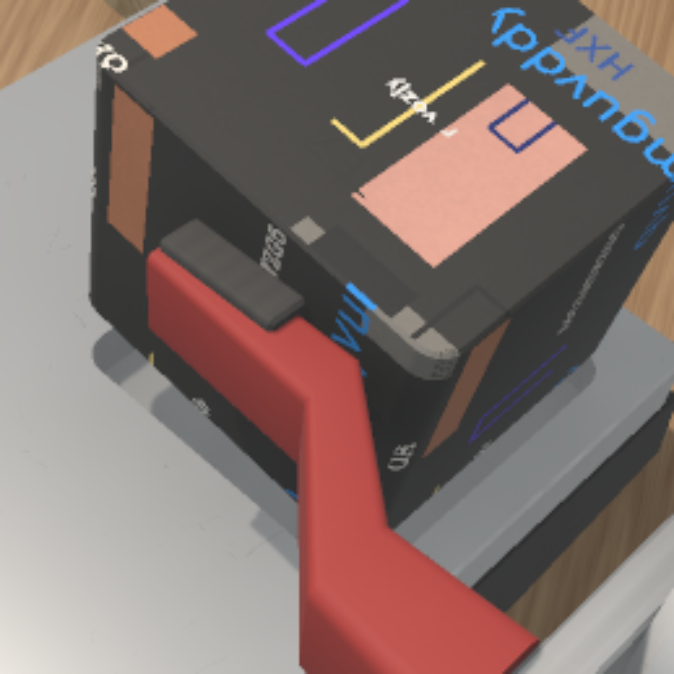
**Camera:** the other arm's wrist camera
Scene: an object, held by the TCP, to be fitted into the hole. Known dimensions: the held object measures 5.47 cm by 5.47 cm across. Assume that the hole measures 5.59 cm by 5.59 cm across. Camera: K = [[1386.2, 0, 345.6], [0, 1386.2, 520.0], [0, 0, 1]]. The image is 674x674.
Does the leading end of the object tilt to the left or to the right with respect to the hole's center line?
Left
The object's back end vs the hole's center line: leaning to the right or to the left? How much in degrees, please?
5.7 degrees right
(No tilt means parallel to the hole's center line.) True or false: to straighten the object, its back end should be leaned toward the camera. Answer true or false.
false
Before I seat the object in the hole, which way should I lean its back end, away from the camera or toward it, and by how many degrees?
Away from the camera, by 4.2 degrees.
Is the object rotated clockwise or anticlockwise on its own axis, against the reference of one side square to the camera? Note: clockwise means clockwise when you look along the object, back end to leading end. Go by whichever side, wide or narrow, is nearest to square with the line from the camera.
Clockwise
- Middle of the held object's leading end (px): (350, 319)
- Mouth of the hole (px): (348, 360)
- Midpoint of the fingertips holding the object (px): (354, 162)
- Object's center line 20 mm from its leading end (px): (378, 230)
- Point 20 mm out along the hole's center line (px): (361, 267)
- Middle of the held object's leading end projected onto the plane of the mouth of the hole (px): (345, 357)
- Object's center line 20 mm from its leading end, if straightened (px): (364, 219)
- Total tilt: 7.1 degrees
